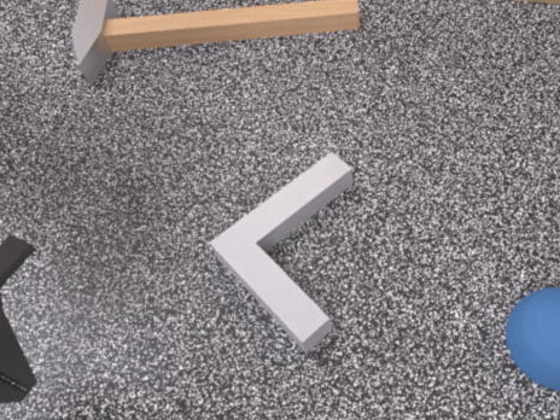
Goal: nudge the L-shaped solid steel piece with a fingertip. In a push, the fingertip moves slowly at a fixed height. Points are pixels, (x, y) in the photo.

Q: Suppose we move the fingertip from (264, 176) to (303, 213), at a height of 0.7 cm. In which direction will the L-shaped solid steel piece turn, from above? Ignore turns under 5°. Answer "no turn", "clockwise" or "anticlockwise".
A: clockwise
